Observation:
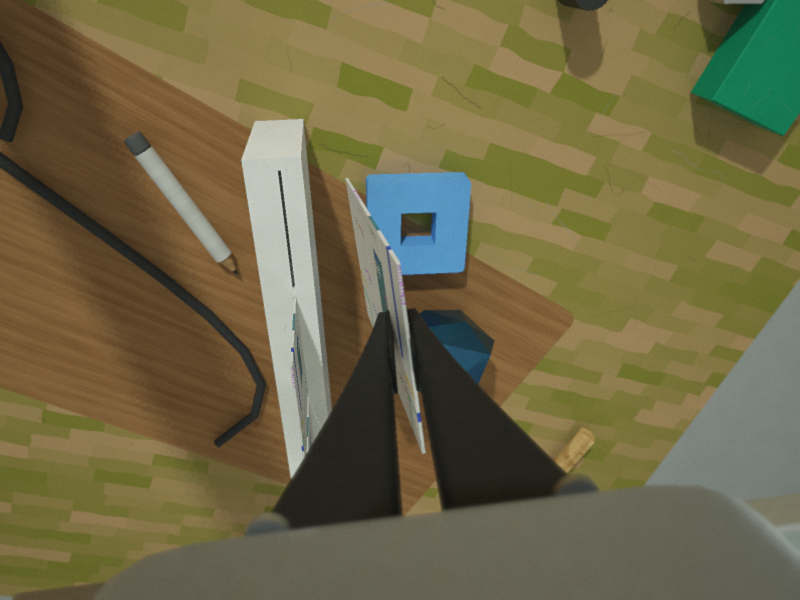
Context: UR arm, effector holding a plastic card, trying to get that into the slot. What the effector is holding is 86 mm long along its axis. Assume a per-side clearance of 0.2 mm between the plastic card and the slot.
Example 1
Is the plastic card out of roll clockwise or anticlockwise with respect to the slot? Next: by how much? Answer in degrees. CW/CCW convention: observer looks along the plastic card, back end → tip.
5° anticlockwise
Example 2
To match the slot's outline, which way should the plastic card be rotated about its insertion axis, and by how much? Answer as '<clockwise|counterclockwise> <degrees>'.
clockwise 5
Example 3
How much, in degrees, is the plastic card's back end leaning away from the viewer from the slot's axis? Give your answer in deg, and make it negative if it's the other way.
-6
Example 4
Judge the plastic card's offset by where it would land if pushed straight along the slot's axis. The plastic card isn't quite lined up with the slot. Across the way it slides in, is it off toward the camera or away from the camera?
toward
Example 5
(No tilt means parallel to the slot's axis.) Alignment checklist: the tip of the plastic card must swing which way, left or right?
right
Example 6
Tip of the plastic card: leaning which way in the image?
Left
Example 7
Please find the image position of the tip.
(358, 249)
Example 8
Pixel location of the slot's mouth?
(287, 232)
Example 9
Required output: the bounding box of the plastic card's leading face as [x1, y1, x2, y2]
[345, 181, 369, 310]
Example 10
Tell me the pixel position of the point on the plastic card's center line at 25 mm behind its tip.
(369, 274)
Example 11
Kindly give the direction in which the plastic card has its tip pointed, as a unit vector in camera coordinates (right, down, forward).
[-0.22, -0.40, 0.89]
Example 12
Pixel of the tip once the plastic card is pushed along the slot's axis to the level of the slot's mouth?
(352, 212)
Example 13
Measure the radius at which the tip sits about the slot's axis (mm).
29
